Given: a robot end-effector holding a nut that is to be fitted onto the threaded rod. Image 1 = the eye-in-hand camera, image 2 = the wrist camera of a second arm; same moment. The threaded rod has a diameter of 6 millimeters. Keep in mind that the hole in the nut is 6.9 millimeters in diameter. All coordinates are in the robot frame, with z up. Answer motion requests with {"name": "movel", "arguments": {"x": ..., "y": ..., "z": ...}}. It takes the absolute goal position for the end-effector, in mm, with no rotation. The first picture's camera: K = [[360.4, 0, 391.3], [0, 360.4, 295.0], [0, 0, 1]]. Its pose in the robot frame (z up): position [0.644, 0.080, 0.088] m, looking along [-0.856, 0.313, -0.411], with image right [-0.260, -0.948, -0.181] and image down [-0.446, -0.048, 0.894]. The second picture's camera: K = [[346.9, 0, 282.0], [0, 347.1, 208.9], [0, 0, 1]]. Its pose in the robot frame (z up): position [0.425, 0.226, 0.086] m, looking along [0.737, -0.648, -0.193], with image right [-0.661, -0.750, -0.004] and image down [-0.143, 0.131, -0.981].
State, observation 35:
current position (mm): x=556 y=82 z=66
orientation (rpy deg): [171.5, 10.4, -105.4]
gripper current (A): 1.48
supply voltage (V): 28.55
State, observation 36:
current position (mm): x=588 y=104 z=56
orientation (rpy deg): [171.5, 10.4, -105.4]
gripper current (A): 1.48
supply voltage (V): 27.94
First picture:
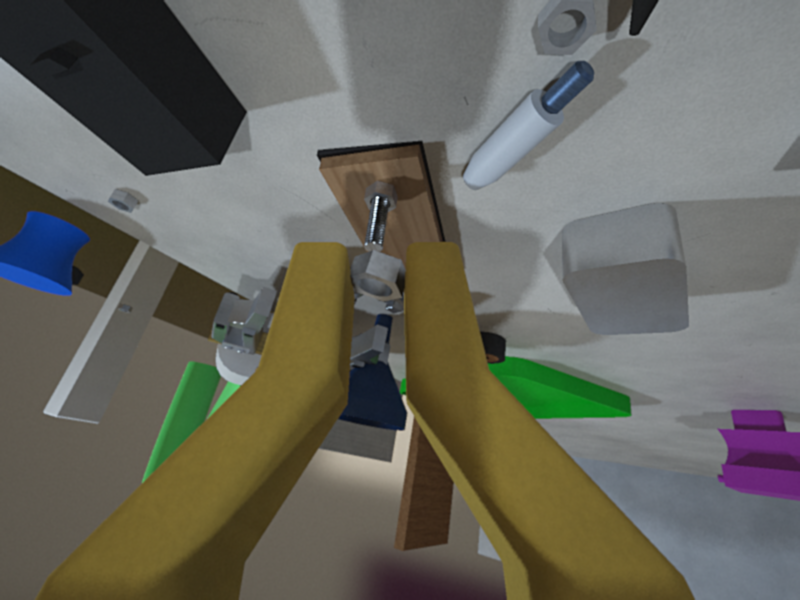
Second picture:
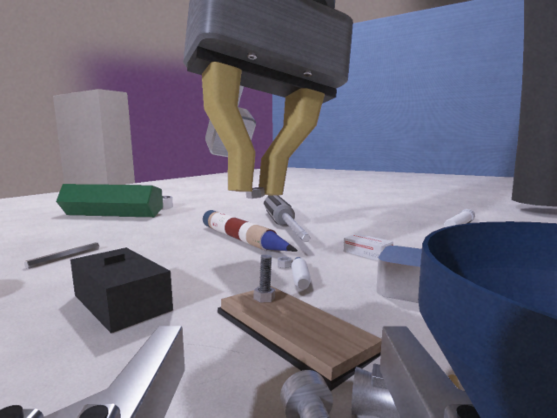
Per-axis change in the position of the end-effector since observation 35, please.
x=32 y=22 z=-10
